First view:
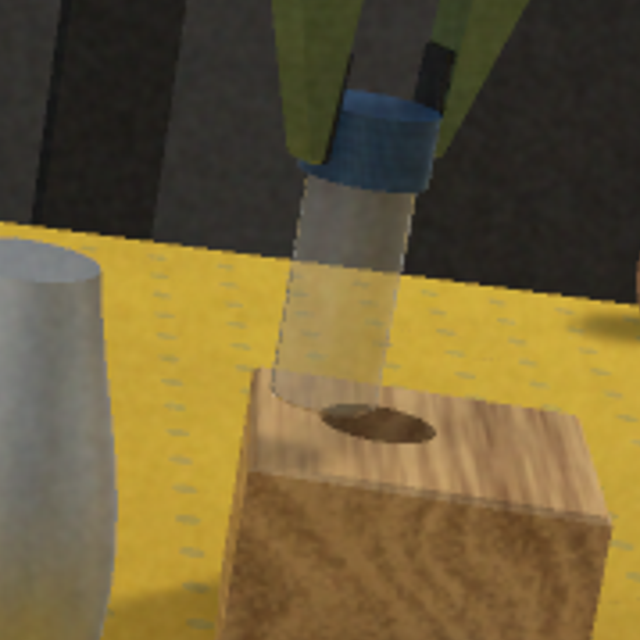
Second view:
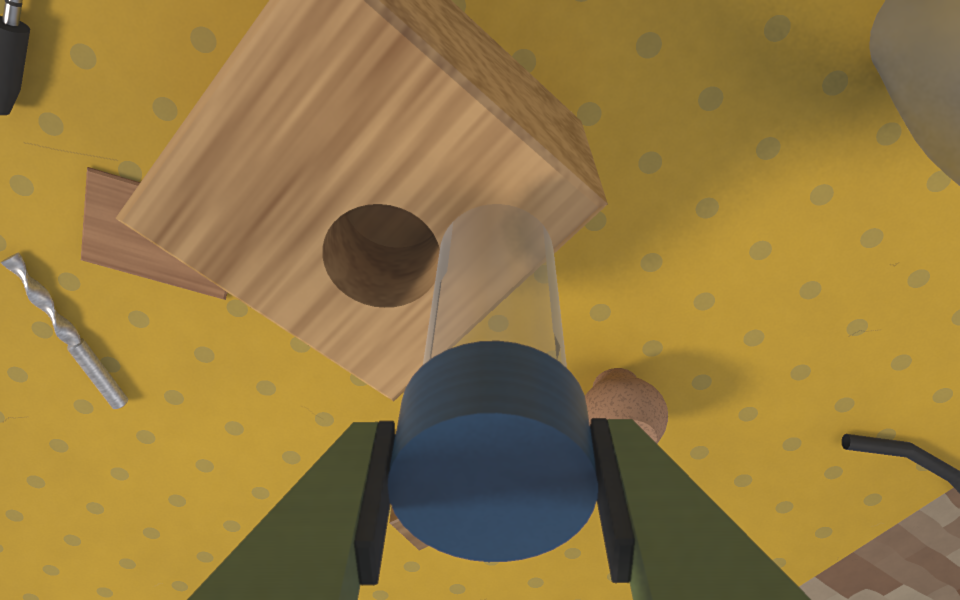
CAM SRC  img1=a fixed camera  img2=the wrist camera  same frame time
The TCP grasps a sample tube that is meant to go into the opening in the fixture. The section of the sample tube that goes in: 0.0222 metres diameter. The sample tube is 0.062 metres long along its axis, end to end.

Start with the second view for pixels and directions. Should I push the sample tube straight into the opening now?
No. Move the sample tube 23 mm left and 9 mm away from the camera. Then guide it straight in.
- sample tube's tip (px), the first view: (322, 400)
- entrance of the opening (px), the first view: (377, 423)
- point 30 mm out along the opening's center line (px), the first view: (400, 289)
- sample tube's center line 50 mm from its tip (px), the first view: (365, 165)
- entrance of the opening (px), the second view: (381, 258)
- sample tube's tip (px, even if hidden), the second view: (496, 253)
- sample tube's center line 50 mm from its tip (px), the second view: (493, 426)
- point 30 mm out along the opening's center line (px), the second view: (362, 340)
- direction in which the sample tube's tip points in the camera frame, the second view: [0.03, -0.54, 0.84]
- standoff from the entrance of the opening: 10 mm
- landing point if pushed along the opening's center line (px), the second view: (495, 230)
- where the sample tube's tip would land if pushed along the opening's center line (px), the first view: (314, 444)
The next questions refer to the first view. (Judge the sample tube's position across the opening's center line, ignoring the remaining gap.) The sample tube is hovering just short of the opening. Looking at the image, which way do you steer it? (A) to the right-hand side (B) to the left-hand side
A
